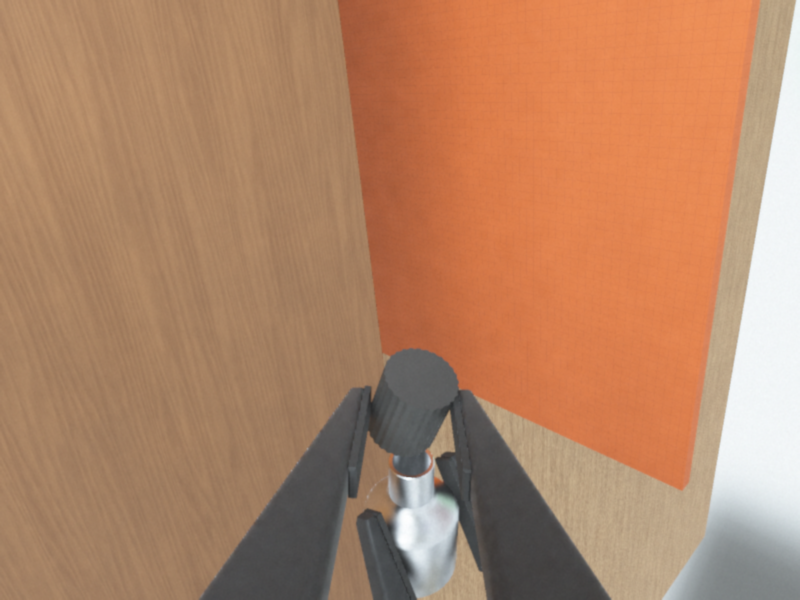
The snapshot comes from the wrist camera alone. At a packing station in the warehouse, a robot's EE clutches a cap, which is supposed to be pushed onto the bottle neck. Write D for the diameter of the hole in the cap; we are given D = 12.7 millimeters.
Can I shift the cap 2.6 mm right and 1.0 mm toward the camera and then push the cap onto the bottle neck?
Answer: Not yet. Tilt the cap's rear end 15° left and 12° away from the camera, pivoting on its leading end. Then make that move, and slide it straight on.
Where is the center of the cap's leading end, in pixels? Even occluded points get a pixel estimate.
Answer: (400, 425)
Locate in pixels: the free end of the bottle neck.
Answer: (411, 460)
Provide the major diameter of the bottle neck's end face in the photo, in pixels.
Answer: 46 px
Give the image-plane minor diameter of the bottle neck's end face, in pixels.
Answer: 35 px
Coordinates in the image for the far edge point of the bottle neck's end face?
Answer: (411, 443)
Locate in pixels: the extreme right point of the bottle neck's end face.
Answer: (434, 460)
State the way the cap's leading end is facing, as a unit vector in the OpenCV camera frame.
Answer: [-0.25, 0.71, 0.66]
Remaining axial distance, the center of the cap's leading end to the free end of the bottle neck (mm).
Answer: 11.2 mm
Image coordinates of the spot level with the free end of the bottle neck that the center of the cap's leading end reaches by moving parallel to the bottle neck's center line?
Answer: (401, 457)
